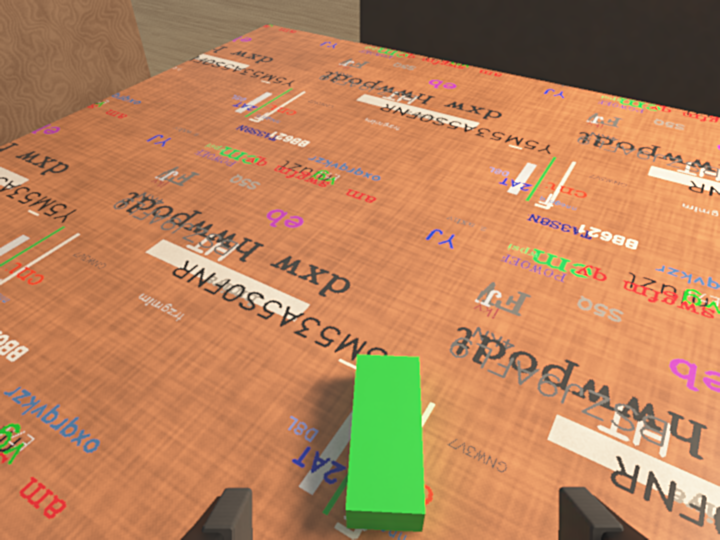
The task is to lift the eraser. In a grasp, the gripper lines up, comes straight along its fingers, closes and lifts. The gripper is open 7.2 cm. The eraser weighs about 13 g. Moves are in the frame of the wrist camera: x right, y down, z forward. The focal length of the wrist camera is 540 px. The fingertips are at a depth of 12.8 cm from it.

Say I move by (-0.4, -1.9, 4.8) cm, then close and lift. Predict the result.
The fingers miss it, and close on air.
